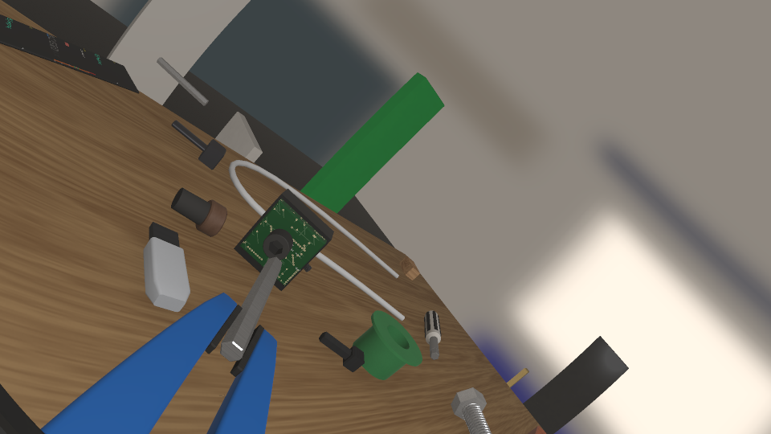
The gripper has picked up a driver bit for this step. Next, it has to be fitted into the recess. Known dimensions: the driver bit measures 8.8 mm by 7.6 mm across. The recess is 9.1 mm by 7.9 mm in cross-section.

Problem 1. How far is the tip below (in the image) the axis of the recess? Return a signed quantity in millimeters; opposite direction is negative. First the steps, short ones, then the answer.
Tip at (274, 263), recess at (275, 247)
Gap along the axis ≈ 12.3 mm
Pushed straight in, it lands at (279, 256)
Its miss has a component of 8.4 px toward the bottom of the picture
Scale that way ≈ 1.7 px/mm
Offset = 8.4 / 1.7 = 4.9 mm
So: 4.9
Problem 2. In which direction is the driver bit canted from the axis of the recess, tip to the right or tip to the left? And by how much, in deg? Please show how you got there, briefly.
Tip at (274, 263)
50 mm back along its center line: (253, 305)
If it were straight, that would be at (247, 307)
The difference has a component of 6.4 px to the right
At about 2.29 px/mm, that's 6.4 / 2.29 = 2.8 mm
Its tail end leans asin(2.8 / 50) = 3° that way, so its tip points to the left
So: 3 degrees left
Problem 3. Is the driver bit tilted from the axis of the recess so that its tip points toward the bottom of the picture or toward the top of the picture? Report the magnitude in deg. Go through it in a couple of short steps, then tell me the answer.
Tip at (274, 263)
50 mm back along its center line: (253, 305)
If it were straight, that would be at (247, 307)
The difference has a component of 1.9 px toward the top of the picture
At about 2.19 px/mm, that's 1.9 / 2.19 = 0.9 mm
Its tail end leans asin(0.9 / 50) = 1° that way, so its tip points toward the bottom of the picture
So: 1 degree down
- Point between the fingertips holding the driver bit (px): (248, 319)
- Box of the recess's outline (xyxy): [268, 240, 283, 254]
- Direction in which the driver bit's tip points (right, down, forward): [-0.10, -0.22, 0.97]
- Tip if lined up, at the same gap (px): (270, 255)
